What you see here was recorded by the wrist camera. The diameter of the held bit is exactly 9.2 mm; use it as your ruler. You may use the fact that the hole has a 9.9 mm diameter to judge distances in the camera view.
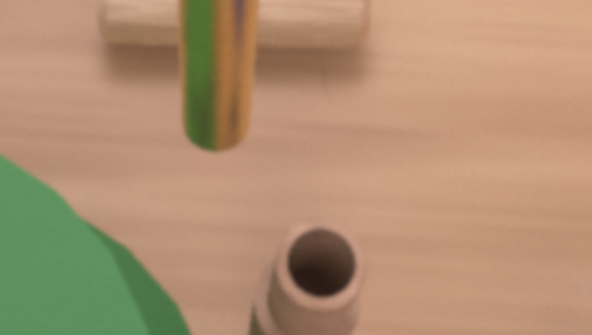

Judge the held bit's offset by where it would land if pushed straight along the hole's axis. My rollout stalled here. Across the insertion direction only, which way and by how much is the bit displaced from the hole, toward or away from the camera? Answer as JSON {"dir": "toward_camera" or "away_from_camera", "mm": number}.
{"dir": "away_from_camera", "mm": 11}
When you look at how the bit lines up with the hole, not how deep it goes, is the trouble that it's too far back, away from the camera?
Yes
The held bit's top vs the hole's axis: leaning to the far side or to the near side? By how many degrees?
Far side, 5°
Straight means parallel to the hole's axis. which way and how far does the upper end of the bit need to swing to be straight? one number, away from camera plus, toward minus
-5°
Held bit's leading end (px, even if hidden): (216, 122)
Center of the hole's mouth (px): (321, 262)
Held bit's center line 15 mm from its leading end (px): (217, 72)
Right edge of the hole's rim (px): (355, 269)
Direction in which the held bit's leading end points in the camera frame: [-0.02, 0.55, 0.83]
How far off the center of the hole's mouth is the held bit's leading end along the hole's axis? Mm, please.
Can't tell exactly from nearly end-on: roughly 10 to 28 mm. A side view would help.
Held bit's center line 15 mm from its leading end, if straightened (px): (217, 81)
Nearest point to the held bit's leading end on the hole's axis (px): (334, 227)
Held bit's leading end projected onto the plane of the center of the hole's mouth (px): (214, 167)
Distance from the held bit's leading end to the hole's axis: 21 mm
